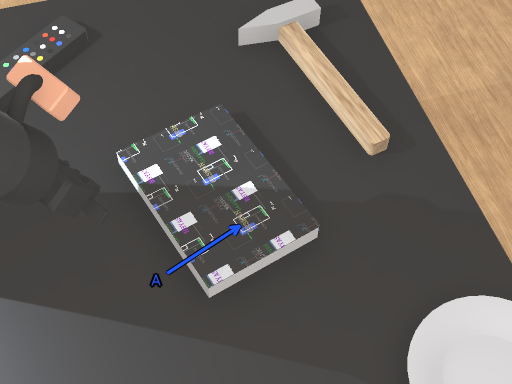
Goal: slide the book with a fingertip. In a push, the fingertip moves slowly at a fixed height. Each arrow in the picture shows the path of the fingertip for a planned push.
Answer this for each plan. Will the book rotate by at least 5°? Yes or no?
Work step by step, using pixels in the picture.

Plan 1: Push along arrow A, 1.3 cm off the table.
Center of mass: (215, 193)
Path: (168, 272) to (239, 226)
Looking along the push, its line passes 5.0 cm right of the center of mass.
Pushing on the right turns it counterclockwise.
Answer: Yes
